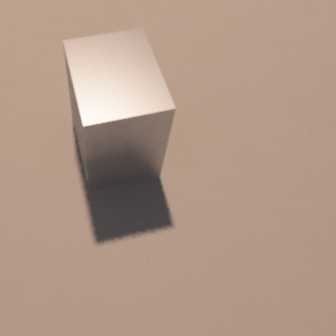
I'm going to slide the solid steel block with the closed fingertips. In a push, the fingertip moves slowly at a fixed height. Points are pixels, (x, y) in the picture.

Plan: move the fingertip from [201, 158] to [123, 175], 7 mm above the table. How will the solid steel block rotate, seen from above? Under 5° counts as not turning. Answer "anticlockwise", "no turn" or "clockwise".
clockwise
